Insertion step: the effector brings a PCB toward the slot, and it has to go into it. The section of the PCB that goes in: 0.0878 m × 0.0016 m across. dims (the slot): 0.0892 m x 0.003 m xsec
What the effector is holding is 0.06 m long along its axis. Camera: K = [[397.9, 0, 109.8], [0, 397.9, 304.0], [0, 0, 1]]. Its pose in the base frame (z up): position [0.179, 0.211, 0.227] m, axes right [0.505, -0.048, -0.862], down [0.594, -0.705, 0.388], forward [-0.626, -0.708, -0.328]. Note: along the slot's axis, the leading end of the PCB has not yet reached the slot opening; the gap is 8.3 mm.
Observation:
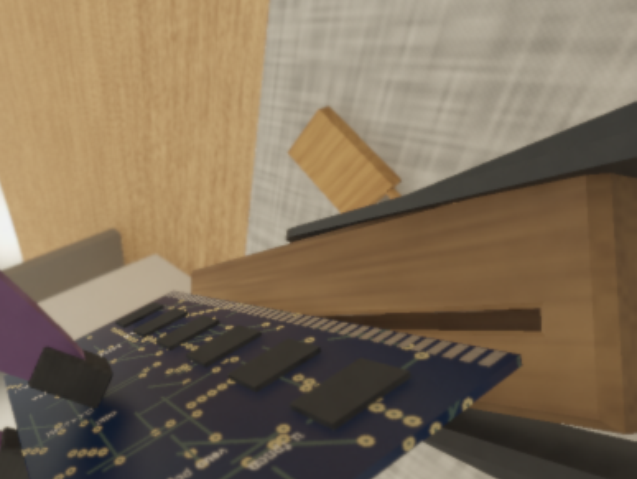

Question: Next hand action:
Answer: Tilt the PCB's rear end 27.3° toward the top of the picture, pivoting on its leading end. Turn it 10.6° counterclockwise, as seen from its rear end. Move the PCB 2.6 mm toward the bottom of the picture and 2.6 mm to the far side. Then guide it straight in.

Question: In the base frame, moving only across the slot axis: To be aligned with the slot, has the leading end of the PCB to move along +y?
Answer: No

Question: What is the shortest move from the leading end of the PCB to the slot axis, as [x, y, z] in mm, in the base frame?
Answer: [-0.4, -3.5, 0.9]

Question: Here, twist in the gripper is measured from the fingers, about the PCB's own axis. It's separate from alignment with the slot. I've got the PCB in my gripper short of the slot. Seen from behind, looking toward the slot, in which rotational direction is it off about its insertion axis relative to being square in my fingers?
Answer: Counter-clockwise

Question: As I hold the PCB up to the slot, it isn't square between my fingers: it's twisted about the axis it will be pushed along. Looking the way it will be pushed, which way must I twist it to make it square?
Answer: Clockwise

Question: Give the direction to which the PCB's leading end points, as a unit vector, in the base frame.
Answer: [0.03, 0.08, -1.00]
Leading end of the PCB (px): (268, 310)
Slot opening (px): (290, 322)
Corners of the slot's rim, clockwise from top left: (199, 319), (529, 308), (530, 331), (199, 328)
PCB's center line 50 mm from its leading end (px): (69, 421)
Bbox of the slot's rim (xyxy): [199, 308, 530, 331]
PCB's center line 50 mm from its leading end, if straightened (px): (44, 301)
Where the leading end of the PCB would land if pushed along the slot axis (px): (299, 311)
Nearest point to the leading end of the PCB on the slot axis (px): (260, 321)
